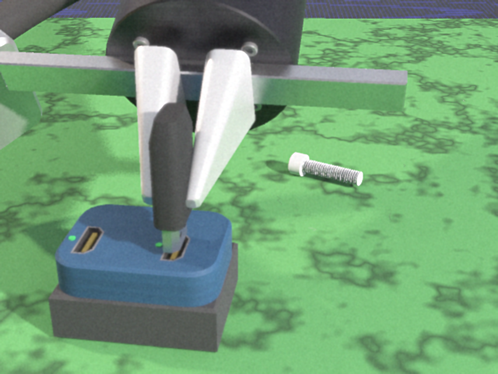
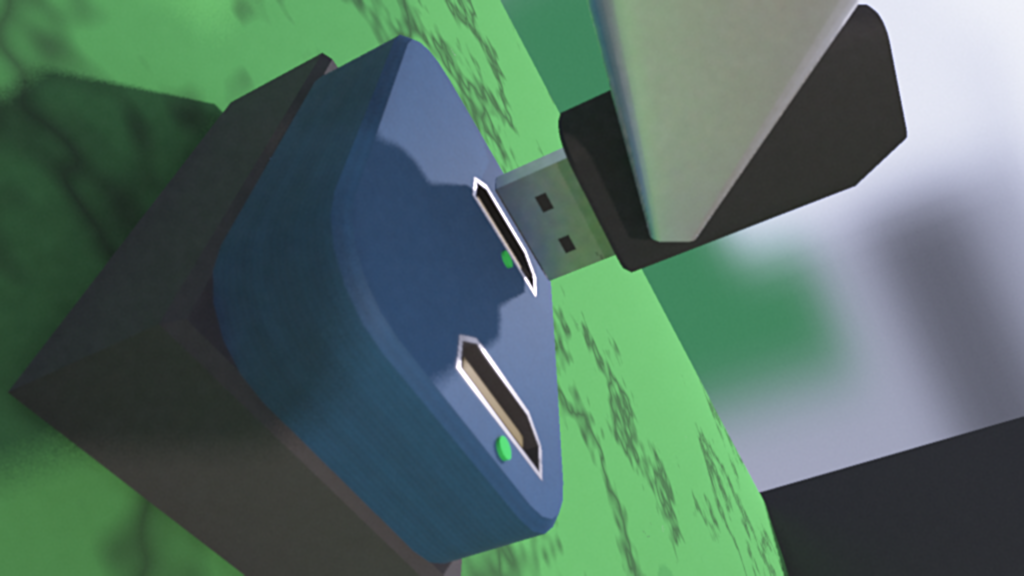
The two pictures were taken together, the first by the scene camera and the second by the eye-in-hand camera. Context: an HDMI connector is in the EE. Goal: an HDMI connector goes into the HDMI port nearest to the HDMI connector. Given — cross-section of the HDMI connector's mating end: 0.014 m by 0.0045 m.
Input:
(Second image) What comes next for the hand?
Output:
It's lined up and straight, so guide it straight in.
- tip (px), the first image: [176, 241]
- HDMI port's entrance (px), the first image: [176, 246]
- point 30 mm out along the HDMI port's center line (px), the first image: [172, 156]
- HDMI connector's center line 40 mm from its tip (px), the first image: [170, 116]
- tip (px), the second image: [521, 227]
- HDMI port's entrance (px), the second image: [506, 233]
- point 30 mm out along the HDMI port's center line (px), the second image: [756, 127]
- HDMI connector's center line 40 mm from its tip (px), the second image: [872, 79]
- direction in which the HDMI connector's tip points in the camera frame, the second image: [-0.89, 0.36, 0.27]
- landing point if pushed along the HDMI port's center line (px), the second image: [506, 234]
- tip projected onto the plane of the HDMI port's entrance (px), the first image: [176, 247]
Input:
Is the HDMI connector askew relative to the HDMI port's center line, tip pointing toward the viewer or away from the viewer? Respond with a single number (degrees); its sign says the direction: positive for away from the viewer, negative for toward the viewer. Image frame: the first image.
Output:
0.2
